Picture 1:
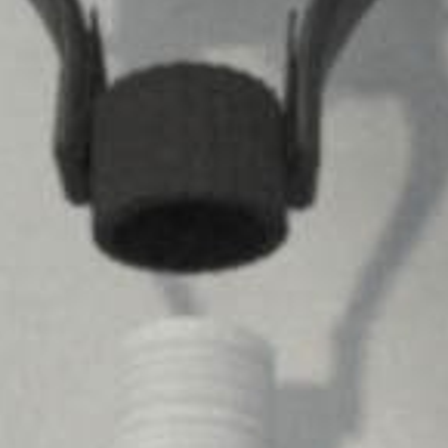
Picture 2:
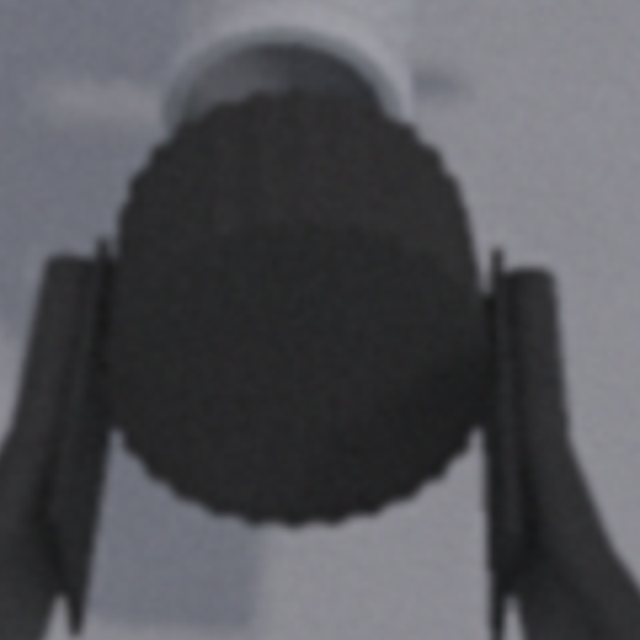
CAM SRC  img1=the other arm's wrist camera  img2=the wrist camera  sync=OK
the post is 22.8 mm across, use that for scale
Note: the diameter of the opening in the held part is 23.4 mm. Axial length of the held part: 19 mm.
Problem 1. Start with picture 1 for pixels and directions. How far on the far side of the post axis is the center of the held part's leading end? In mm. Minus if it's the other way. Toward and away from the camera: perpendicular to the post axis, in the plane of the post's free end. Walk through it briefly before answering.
Picture 1: leading end at (190, 237), post at (197, 354)
Picture 2: leading end at (293, 244), post at (284, 125)
Let g be the gap along the axis, d the offset away from picture 1's camera, and s the offset to the right in picture 1
s ≈ -1.8 mm
In picture 1 it looks 16.9 mm out along the axis: 0.89 g - 0.45 d = 16.9
In picture 2 it looks 9.7 mm out along the axis: 0.64 g + 0.76 d + 0.1 s = 9.7
Solving: g = 17.9 mm, d = -2.1 mm
Final answer: -2.1

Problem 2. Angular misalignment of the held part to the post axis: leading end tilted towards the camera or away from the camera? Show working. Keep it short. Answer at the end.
Leading end at (190, 237)
10 mm back along its center line: (188, 173)
If it were straight, that would be at (193, 179)
The difference has a component of 6.9 px towards the camera
At about 4.23 px/mm, that's 6.9 / 4.23 = 1.6 mm
Its rear end leans asin(1.6 / 10) = 9° that way, so its leading end points away from the camera
Final answer: away

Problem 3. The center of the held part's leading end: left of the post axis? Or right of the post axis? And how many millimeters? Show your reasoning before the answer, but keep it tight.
Leading end at (190, 237), post at (197, 354)
Gap along the axis ≈ 17.9 mm
Pushed straight on, it lands at (185, 347)
Its miss has a component of 12.2 px left
Scale that way ≈ 6.95 px/mm
Offset = 12.2 / 6.95 = 1.8 mm
Final answer: 1.8 mm left
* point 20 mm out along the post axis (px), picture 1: (202, 234)
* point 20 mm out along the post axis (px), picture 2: (273, 280)
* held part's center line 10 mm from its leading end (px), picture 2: (296, 316)
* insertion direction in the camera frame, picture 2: [0.03, -0.72, 0.69]
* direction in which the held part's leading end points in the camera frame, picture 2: [-0.04, -0.59, 0.80]
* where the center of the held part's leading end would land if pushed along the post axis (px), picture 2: (302, 107)
